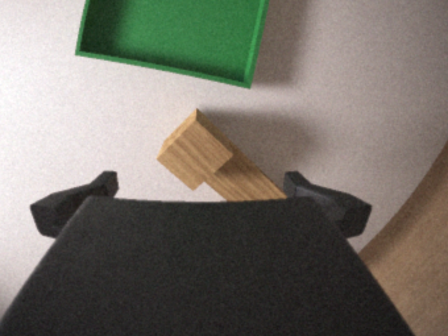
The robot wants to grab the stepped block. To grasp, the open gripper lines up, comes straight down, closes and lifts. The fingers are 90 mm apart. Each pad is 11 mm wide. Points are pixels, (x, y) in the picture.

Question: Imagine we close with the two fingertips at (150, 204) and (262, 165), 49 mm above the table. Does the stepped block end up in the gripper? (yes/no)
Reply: no
